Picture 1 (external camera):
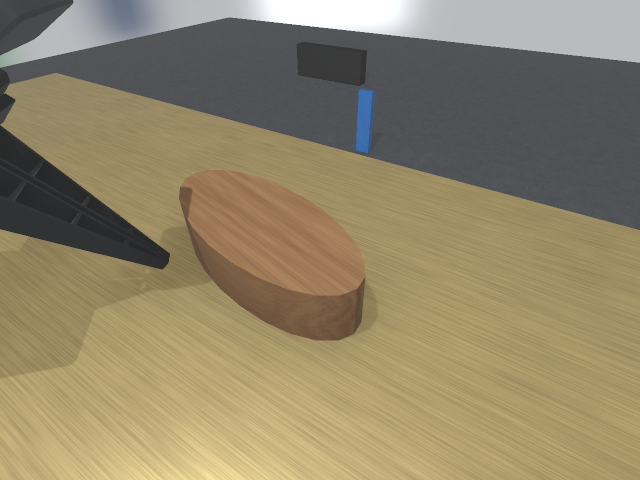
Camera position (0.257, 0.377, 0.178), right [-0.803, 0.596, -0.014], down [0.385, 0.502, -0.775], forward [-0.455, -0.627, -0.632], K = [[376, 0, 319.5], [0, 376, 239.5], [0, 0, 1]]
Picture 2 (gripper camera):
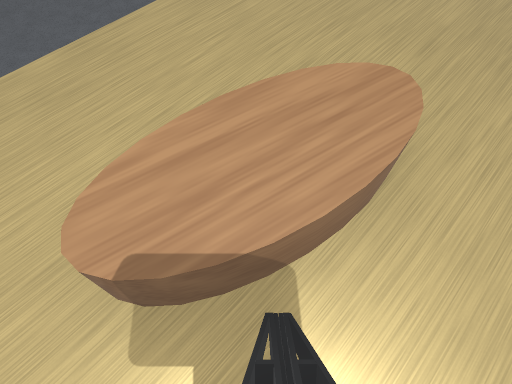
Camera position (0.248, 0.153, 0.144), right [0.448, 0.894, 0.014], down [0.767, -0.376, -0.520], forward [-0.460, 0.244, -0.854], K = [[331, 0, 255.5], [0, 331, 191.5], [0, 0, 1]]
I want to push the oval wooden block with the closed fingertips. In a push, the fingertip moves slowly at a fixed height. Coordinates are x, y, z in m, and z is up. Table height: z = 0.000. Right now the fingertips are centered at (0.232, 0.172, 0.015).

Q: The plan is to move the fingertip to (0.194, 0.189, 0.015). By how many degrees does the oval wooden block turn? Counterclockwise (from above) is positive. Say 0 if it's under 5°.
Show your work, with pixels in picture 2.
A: The push goes from (277, 320) to (268, 220).
In picture 2, it goes mostly up.
The center of mass is at (265, 173). Projected to the push's height, it's at (265, 178).
The push's line passes through the center of mass.
Pushing up, through the center of mass, slides it with almost no turn.
Answer: 0
